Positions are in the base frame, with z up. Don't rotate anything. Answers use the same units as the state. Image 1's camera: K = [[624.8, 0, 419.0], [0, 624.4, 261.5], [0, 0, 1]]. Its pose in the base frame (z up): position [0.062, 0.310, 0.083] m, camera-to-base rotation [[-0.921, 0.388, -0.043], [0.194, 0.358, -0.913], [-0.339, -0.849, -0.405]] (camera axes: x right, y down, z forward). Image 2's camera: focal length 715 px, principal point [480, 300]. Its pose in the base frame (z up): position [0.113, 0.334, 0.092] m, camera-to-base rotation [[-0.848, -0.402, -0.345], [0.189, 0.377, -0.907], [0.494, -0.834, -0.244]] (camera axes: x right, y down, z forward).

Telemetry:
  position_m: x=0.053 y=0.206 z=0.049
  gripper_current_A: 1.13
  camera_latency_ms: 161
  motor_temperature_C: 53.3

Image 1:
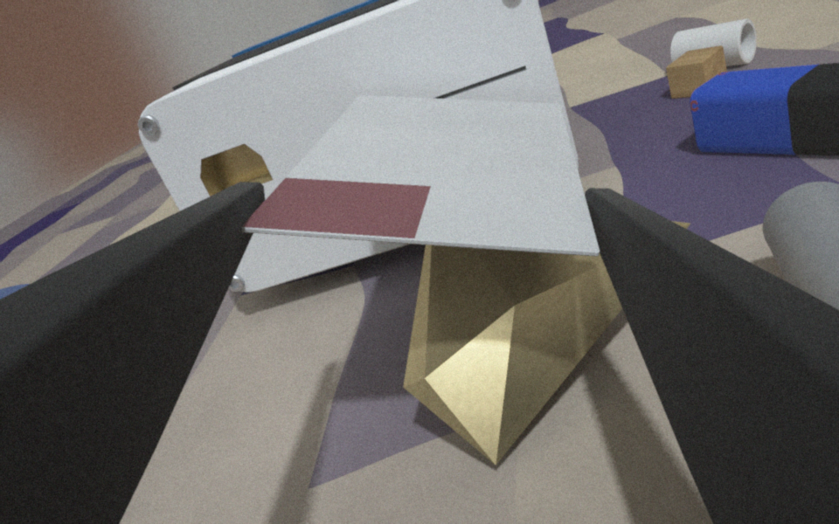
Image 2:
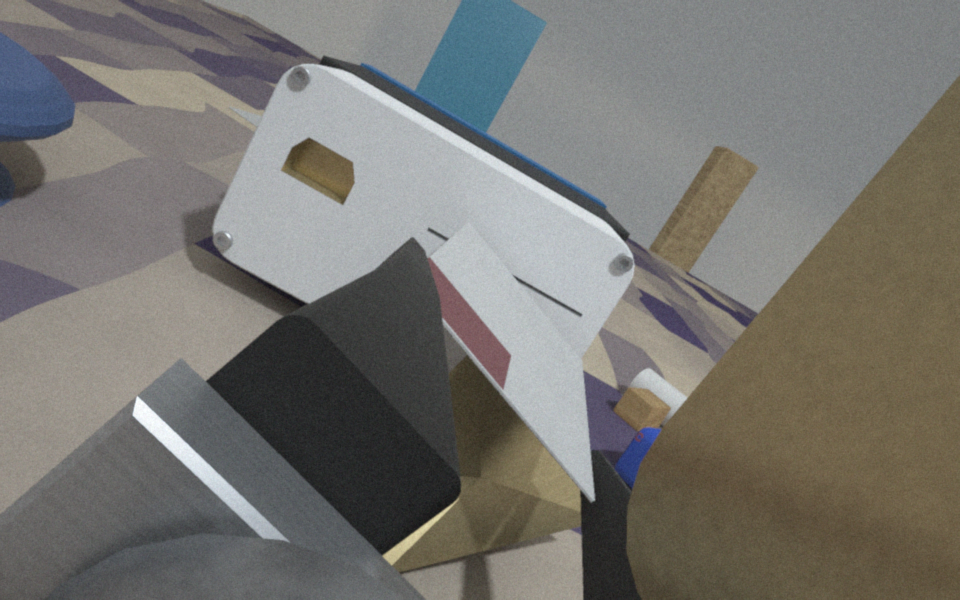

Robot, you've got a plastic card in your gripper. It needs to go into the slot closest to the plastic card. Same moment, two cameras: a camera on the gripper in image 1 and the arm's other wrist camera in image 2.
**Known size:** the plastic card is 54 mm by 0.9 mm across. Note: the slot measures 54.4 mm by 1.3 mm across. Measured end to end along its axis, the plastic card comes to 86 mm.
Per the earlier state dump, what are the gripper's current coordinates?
x=0.053 y=0.206 z=0.049
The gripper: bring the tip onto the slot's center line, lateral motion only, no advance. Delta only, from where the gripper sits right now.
x=0.007 y=-0.002 z=0.001
